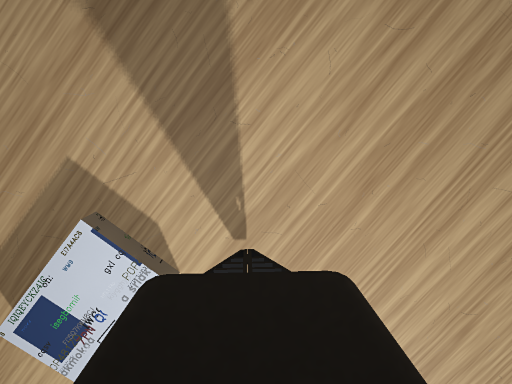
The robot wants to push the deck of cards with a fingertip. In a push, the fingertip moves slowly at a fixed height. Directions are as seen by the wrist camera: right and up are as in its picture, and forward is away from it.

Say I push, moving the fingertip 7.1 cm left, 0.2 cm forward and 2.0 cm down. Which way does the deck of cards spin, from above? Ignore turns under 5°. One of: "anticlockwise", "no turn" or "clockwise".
no turn

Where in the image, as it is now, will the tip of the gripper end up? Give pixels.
(122, 293)

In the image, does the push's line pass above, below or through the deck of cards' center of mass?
Through it
